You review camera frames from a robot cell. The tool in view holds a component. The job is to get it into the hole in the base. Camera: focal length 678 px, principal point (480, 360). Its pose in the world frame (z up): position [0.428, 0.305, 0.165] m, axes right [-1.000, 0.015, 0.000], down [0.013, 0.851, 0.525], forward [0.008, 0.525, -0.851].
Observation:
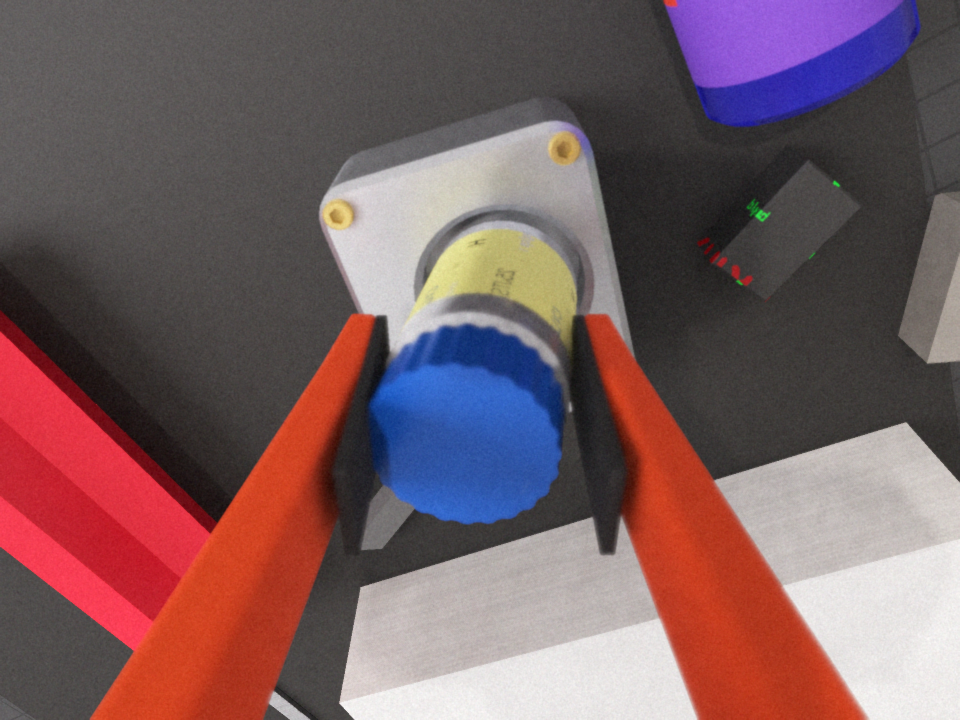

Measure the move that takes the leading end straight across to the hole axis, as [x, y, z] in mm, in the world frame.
[0.2, 3.2, 0.0]
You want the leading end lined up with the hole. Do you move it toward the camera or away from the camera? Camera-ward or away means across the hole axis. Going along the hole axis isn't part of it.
Away
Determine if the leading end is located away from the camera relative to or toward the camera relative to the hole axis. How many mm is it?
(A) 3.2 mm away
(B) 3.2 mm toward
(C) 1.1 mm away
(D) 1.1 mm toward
B
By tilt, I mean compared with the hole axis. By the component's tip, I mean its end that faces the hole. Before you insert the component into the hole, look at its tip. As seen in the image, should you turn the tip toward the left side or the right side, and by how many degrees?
The left side, 8.4 degrees
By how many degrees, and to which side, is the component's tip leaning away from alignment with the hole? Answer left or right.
8.4 degrees, right
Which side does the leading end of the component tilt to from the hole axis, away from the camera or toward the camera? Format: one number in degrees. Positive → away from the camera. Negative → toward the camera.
+1.4
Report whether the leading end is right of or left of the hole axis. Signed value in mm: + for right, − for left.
+0.4
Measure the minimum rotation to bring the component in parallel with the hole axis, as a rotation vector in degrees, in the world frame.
[-1, -8, 0]
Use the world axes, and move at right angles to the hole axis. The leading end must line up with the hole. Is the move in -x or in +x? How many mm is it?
+x, 0.2 mm
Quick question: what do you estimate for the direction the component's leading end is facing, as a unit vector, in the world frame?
[-0.15, 0.01, -0.99]
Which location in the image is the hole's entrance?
(503, 291)
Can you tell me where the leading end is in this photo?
(505, 286)
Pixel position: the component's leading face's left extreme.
(445, 287)
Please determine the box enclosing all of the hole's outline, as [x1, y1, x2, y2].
[422, 213, 585, 360]
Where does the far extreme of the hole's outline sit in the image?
(508, 361)
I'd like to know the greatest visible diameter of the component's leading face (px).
123 px
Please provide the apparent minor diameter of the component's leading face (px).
112 px
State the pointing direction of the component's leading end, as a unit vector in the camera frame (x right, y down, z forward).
[0.15, -0.51, 0.85]
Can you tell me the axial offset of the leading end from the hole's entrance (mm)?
3.8 mm
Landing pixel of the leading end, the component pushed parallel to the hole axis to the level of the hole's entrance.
(504, 278)
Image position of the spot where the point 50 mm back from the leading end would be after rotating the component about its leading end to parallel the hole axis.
(515, 424)
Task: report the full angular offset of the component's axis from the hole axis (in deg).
8.5°
